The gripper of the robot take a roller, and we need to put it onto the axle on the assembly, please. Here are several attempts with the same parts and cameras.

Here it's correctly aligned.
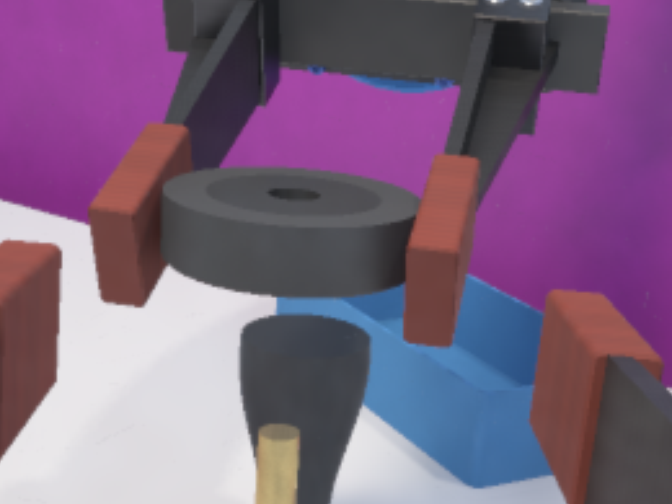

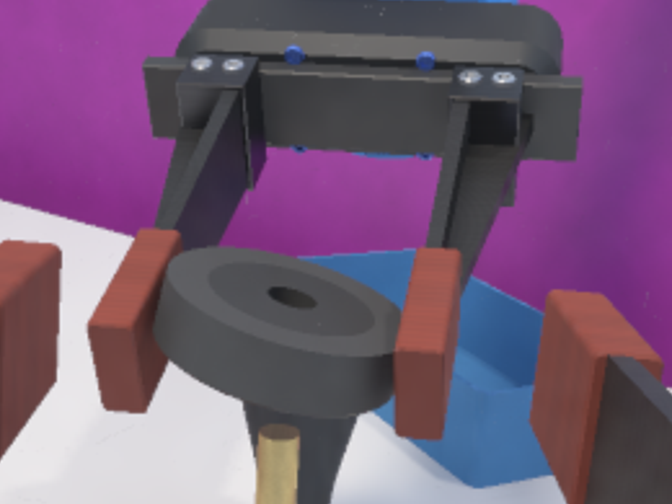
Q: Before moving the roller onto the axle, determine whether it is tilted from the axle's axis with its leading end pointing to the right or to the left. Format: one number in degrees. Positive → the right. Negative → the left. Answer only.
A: -12
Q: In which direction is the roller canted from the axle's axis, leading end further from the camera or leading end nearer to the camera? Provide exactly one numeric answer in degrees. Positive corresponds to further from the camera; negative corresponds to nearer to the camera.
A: 3
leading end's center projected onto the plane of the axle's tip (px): (270, 431)
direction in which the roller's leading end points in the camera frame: [-0.28, 0.90, 0.33]

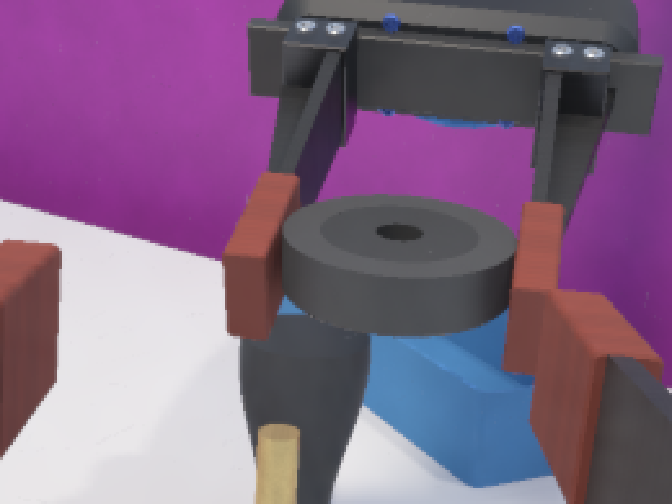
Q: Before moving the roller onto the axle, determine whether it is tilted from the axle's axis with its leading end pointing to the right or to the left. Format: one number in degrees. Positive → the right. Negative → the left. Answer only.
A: 1
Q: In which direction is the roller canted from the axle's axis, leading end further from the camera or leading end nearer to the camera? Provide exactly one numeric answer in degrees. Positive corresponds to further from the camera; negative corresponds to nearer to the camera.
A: 6
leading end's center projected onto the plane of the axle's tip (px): (386, 395)
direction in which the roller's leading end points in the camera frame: [-0.05, 0.91, 0.40]

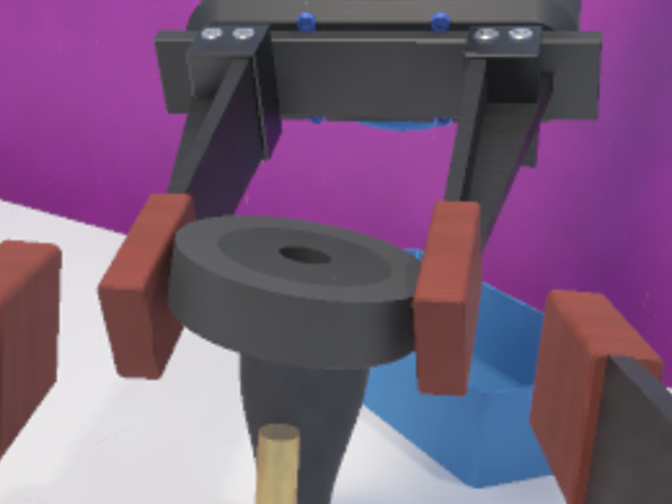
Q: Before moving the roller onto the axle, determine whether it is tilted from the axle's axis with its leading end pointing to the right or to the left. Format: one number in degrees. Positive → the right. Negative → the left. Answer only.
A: -6
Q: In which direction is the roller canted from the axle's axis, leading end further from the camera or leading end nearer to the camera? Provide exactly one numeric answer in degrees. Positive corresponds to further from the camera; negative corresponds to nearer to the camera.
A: 1
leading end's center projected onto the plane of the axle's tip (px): (286, 438)
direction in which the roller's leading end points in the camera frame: [-0.17, 0.93, 0.32]

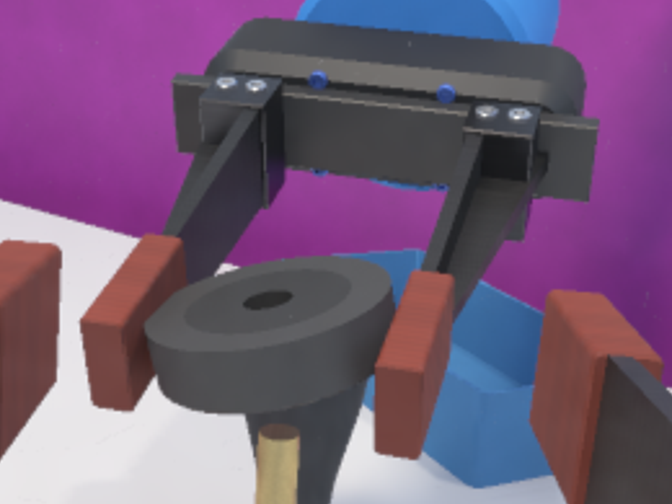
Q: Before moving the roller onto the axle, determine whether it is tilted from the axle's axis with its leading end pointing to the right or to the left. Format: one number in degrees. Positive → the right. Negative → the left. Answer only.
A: 14
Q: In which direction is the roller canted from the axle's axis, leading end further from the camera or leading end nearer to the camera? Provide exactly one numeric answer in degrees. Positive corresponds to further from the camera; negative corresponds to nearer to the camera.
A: 2
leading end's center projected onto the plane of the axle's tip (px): (276, 426)
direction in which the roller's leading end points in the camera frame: [0.16, 0.92, 0.35]

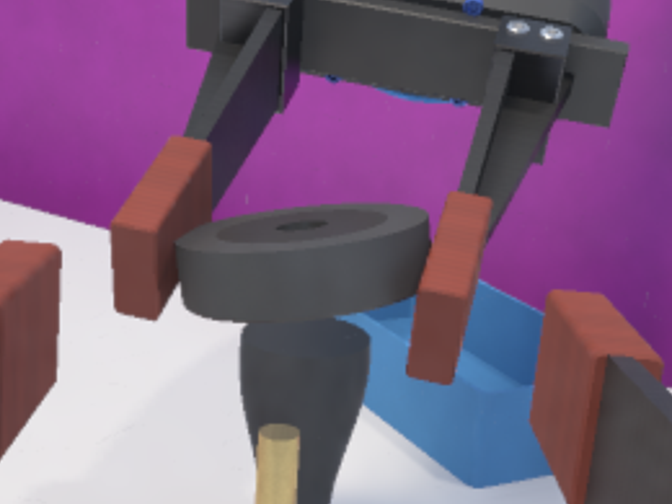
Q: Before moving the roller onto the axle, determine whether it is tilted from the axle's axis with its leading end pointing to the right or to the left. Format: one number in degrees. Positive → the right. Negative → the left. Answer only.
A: 10
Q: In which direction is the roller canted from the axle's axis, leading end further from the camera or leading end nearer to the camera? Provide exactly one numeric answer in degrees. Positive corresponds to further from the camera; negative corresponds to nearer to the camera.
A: -5
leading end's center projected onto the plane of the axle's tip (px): (299, 429)
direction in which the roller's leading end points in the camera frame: [0.10, 0.97, 0.23]

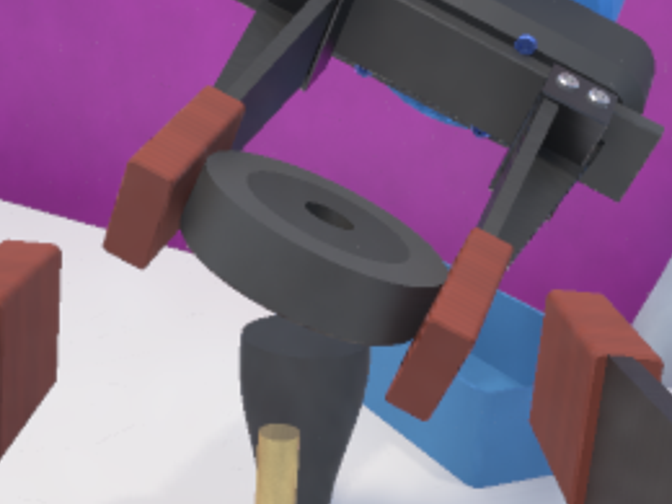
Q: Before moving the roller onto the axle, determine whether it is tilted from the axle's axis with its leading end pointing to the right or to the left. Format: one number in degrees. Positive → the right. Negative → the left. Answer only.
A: -22
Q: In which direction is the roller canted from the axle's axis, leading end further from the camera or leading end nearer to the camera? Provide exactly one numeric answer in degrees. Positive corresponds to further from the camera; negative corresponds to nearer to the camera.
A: 4
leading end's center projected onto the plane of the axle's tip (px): (288, 445)
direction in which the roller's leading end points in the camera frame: [-0.44, 0.84, 0.32]

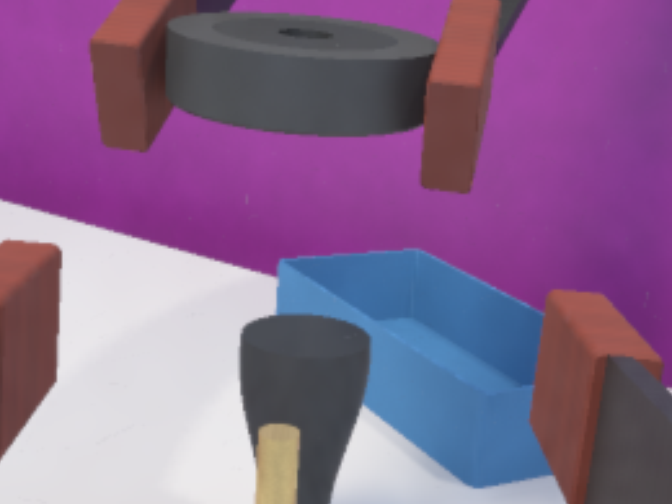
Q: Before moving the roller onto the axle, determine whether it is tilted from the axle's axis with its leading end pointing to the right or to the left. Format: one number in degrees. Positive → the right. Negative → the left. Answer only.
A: 0
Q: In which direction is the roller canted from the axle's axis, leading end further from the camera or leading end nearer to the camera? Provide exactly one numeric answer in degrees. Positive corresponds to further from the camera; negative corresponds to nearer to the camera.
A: 3
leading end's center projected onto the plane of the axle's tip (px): (280, 435)
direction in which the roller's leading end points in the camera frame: [-0.09, 0.93, 0.36]
